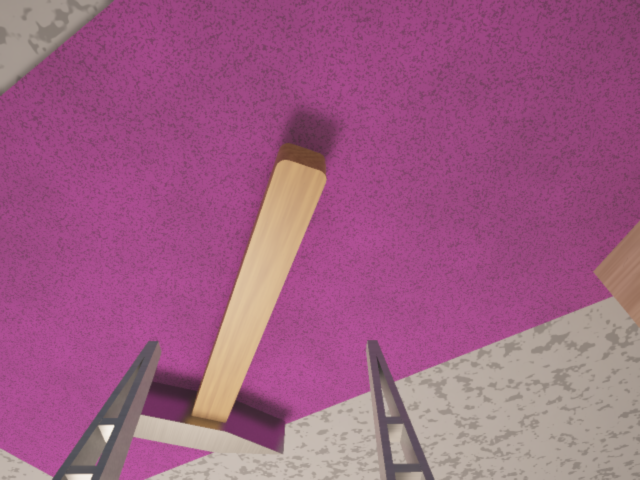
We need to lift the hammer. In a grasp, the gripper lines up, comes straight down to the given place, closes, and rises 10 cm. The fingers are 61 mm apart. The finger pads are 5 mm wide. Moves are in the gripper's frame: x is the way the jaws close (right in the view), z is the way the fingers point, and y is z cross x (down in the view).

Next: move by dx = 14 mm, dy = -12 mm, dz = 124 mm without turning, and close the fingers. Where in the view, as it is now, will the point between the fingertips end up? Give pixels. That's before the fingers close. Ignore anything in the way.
(313, 144)

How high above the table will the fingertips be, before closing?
6 mm

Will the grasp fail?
Yes
